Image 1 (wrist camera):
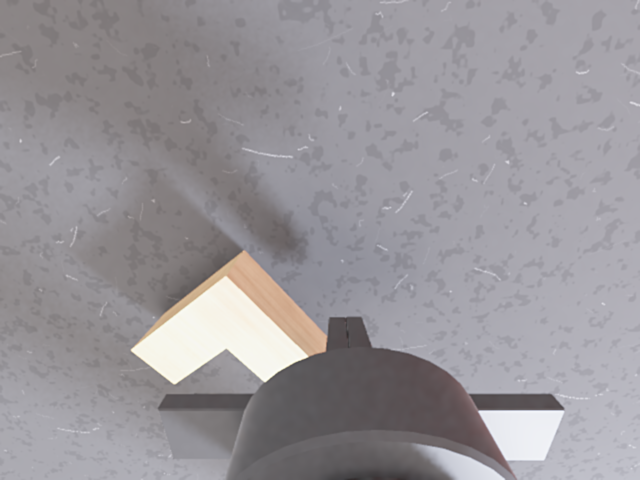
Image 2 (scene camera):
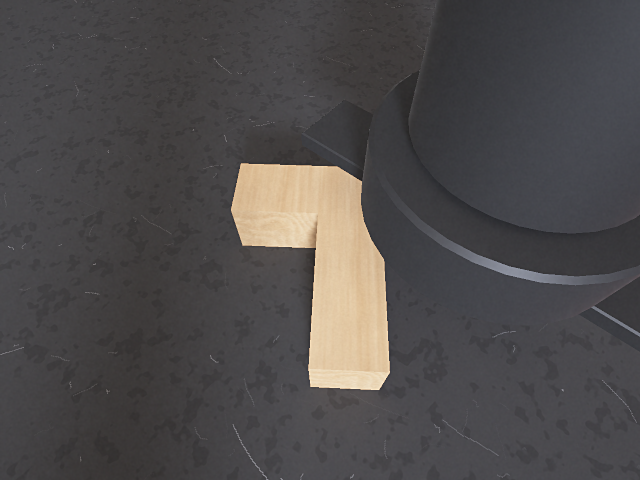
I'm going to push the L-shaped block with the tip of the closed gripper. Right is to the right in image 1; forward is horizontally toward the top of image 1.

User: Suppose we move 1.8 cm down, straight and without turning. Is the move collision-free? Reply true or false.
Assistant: true

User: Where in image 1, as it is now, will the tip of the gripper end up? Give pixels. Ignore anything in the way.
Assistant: (342, 307)

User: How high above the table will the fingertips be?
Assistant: 0.7 cm
